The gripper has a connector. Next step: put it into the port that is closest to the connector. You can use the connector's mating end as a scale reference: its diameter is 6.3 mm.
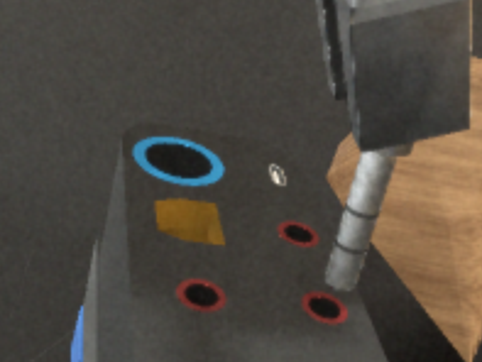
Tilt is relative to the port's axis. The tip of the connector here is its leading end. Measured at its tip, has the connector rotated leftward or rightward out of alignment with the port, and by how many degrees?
Rightward, 5°

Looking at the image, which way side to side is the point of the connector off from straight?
Right
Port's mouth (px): (324, 307)
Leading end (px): (338, 285)
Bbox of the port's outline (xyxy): [308, 296, 340, 319]
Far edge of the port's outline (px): (328, 298)
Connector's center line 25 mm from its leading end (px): (374, 169)
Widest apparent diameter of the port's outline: 34 px
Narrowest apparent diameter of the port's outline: 20 px
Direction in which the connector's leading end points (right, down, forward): [-0.21, 0.85, 0.48]
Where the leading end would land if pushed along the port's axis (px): (329, 308)
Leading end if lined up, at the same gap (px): (334, 284)
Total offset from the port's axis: 1.0 mm
